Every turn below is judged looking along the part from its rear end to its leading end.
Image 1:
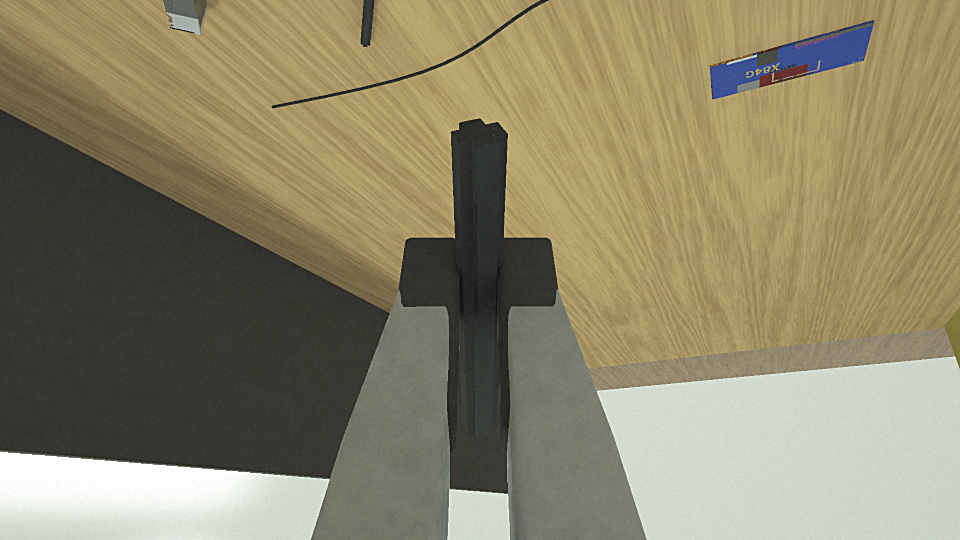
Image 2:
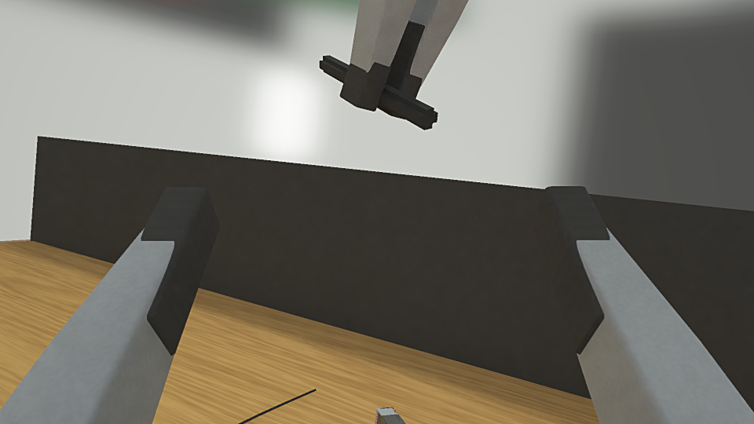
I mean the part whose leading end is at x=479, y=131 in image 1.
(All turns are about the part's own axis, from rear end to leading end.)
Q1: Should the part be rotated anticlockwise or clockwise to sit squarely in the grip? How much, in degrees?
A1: anticlockwise, 22 degrees
